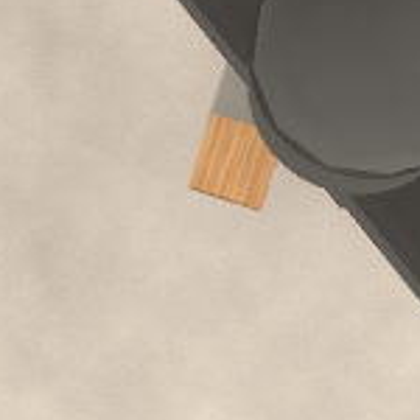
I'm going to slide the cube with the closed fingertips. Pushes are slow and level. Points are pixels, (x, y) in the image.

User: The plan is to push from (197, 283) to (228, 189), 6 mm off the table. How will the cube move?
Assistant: It slides along with almost no turn.
